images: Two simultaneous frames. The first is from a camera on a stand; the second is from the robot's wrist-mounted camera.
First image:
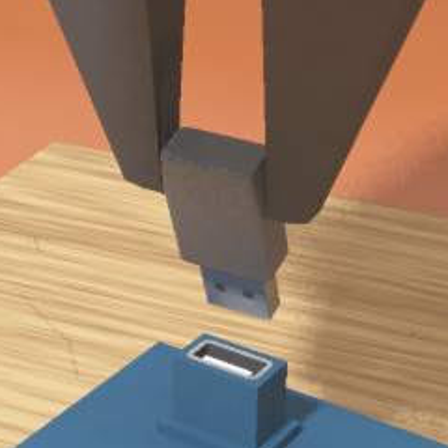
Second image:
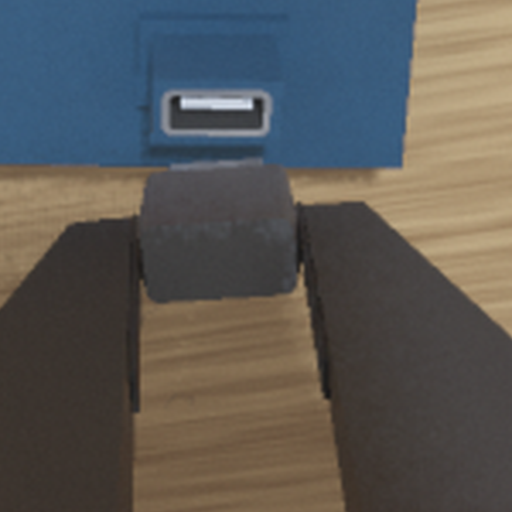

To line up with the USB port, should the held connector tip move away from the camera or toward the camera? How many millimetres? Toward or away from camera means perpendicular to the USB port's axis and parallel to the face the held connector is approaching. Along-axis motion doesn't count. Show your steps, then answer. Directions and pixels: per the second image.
The second image: tip at [217, 178], USB port at [216, 113]
The first image: tip at [244, 303], USB port at [229, 359]
Let g be the gap along the axis, d the offset away from the second image's camera, and s the offset to the right in the second image
s ≈ -0.5 mm
In the second image it looks 8.2 mm out along the axis: 0.52 g + 0.86 d = 8.2
In the first image it looks 9.5 mm out along the axis: 0.84 g + 0.48 d + 0.24 s = 9.5
Solving: g = 9.2 mm, d = 4.0 mm
Answer: Toward, 4.0 mm
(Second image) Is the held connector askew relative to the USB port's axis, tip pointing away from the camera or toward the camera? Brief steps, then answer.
If it were straight, the held connector would be seen about 34° from end-on
It's seen about 13° from end-on
Its back end leans 34 - 13 = 21° toward the camera, so its tip points away from the camera
Answer: Away
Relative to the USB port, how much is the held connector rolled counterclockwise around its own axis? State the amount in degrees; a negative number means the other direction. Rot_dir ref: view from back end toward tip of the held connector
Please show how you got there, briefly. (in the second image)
Across its tip, its midline runs from [170, 181] to [264, 175]
Matched to the USB port, that would run from [170, 177] to [264, 180]
So it's rolled about 5° counterclockwise
Answer: 5
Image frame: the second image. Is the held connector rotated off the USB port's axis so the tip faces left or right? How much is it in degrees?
Right, 1 deg
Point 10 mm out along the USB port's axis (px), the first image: [230, 309]
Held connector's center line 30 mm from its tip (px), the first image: [218, 175]
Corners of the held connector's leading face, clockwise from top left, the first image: [219, 285], [281, 303], [270, 322], [207, 304]
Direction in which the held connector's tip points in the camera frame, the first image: [0.09, 0.67, 0.74]
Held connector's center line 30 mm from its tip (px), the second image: [219, 247]
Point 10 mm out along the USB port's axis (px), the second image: [219, 154]
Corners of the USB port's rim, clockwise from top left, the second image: [169, 95], [264, 96], [262, 130], [168, 129]
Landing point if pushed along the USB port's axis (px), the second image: [214, 139]
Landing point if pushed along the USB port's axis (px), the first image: [243, 349]
